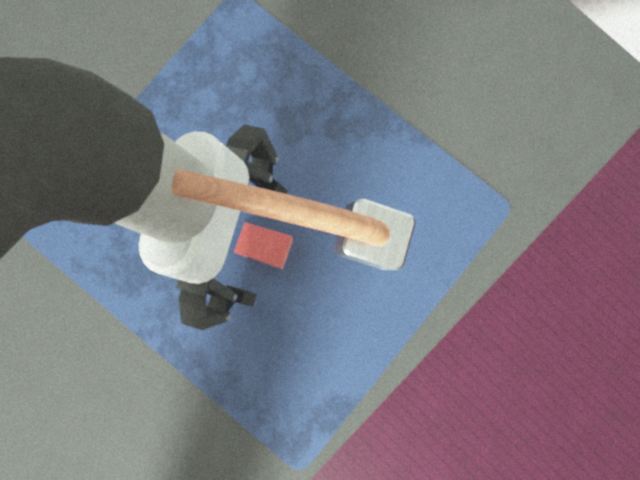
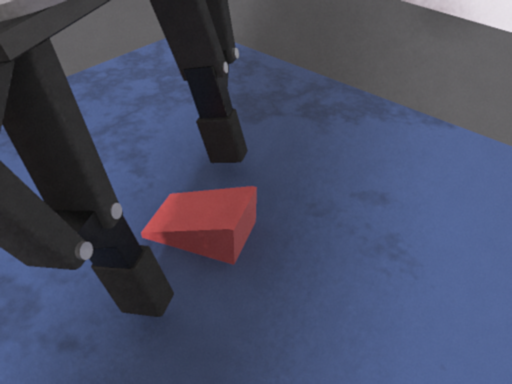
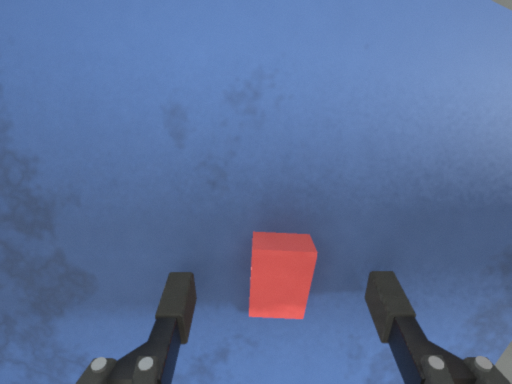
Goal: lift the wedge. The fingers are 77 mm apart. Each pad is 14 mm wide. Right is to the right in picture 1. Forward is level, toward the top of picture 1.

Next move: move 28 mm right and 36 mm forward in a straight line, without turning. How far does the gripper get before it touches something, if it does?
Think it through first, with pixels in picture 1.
Path of the gripper's tip: [261, 245] to [296, 201]
Height above the table: 8 mm to 8 mm
After 28 mm, a finger hits the wedge at [277, 266].
Answer: About 28 mm
